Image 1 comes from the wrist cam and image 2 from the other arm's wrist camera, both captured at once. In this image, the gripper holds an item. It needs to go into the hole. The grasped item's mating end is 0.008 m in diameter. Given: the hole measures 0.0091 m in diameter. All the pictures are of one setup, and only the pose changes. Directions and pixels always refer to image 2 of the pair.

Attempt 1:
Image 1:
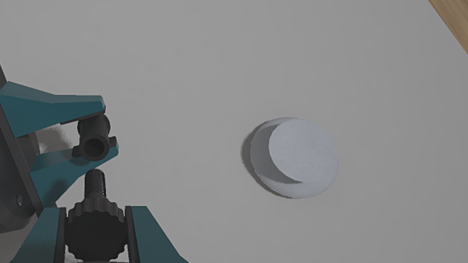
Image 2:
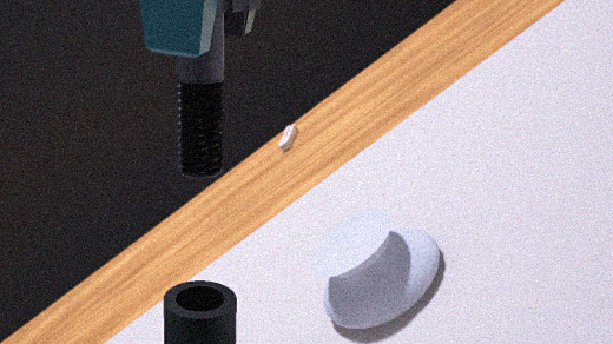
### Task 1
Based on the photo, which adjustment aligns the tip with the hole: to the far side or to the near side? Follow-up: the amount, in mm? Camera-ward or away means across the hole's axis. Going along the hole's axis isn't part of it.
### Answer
0.0 mm
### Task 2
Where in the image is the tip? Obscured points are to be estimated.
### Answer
[200, 171]
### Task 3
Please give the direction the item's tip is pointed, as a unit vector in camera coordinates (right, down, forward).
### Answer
[0.00, 0.96, 0.29]

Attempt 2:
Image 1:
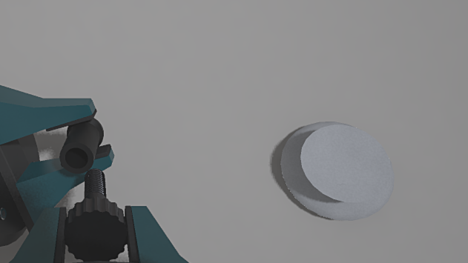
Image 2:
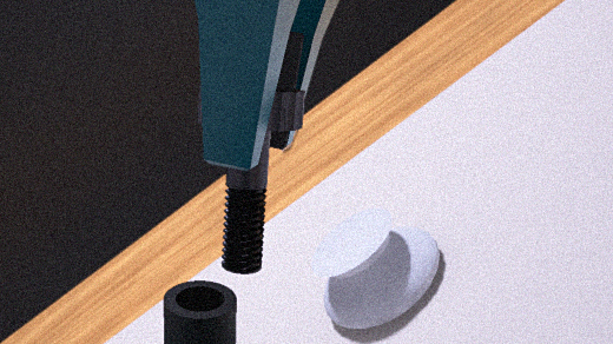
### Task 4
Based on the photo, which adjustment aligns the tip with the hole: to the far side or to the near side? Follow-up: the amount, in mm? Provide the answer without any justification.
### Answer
near side, 5.4 mm
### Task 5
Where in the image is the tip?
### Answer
[241, 267]
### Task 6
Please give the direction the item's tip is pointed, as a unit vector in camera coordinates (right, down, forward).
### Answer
[-0.05, 0.99, 0.16]

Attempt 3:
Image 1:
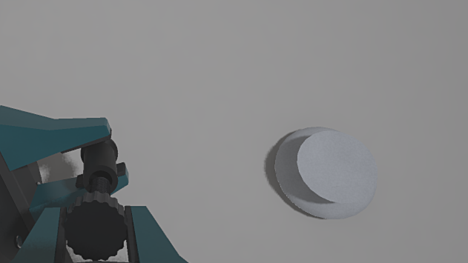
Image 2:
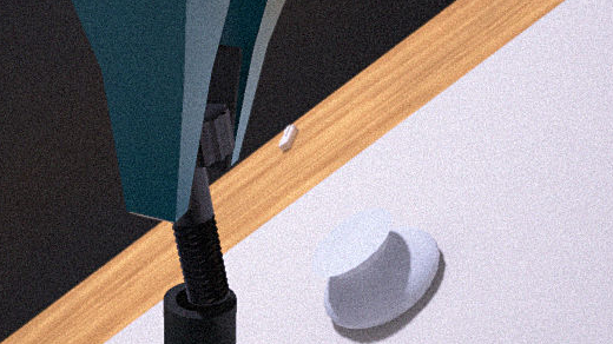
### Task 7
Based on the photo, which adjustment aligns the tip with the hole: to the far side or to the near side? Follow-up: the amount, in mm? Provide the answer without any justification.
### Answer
far side, 0.6 mm
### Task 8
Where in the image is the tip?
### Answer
[209, 296]
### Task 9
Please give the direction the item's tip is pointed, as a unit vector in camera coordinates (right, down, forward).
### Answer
[0.19, 0.94, 0.29]

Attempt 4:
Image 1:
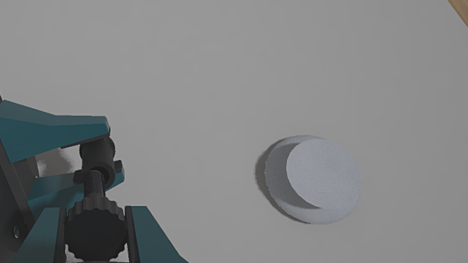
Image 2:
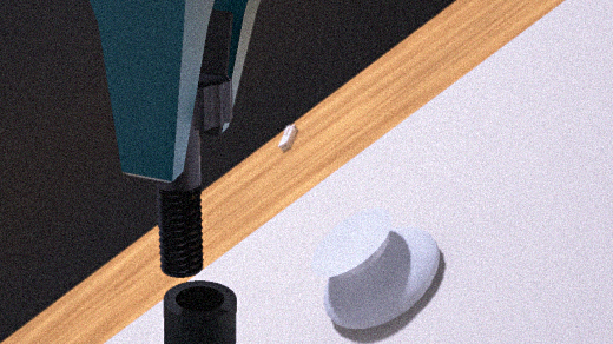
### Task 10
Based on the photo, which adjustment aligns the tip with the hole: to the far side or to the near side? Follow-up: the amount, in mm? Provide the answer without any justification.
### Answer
far side, 0.8 mm
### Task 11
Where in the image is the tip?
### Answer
[182, 268]
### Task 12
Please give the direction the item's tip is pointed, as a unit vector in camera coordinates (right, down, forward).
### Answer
[0.03, 0.96, 0.27]
